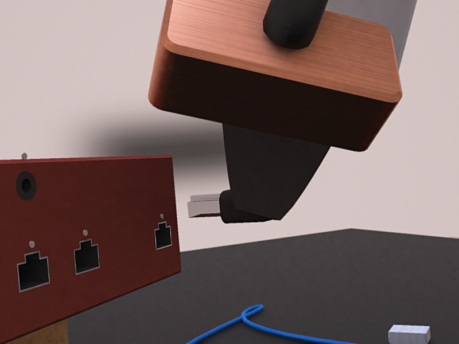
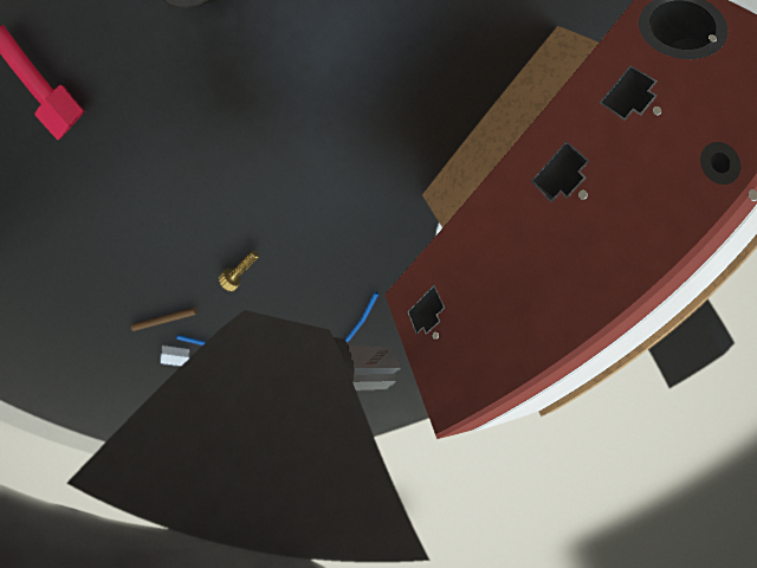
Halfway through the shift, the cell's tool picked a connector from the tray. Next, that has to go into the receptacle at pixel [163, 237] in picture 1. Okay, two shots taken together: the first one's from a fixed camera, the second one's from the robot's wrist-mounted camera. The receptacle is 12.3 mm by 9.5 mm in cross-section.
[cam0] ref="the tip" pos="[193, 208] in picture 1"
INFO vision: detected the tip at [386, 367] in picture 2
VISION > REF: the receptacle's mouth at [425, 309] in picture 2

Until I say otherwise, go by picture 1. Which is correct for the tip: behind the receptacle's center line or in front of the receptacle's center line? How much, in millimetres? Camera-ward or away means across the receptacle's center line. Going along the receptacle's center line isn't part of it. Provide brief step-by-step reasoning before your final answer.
Picture 1: tip at [193, 208], receptacle at [163, 237]
Picture 2: tip at [386, 367], receptacle at [425, 309]
Let g be the gap along the axis, d the offset away from picture 1's camera, and s the offset downward in picture 1
s ≈ -11.7 mm
In picture 1 it looks 13.1 mm out along the axis: 0.87 g + 0.49 d + 0.01 s = 13.1
In picture 2 it looks 17.9 mm across the axis (down is positive): 0.58 d - 0.81 s = 17.9
Solving: g = 7.0 mm, d = 14.5 mm
Answer: 14.5 mm behind
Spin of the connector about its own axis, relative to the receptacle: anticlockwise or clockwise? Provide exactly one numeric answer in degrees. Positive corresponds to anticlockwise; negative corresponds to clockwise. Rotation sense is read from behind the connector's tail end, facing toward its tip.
2
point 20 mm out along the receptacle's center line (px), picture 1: [207, 236]
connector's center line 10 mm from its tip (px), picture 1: [215, 207]
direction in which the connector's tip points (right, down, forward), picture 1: [-0.92, 0.07, 0.39]
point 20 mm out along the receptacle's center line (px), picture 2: [366, 301]
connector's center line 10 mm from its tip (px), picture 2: [356, 367]
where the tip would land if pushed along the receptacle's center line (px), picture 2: [405, 367]
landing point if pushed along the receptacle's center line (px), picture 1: [178, 208]
